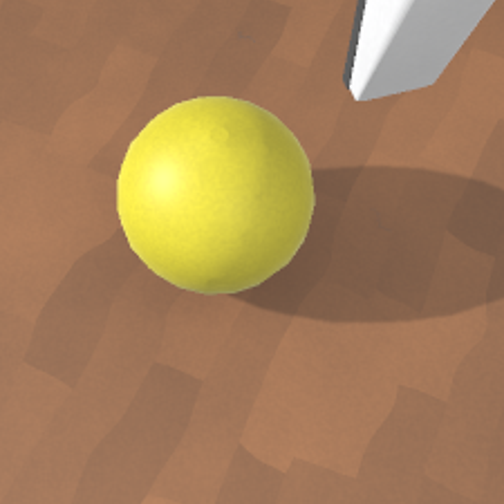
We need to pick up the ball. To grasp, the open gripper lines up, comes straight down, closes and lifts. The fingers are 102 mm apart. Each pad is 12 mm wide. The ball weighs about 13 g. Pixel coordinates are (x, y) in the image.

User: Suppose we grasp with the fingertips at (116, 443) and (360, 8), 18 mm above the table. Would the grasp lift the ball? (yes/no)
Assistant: yes
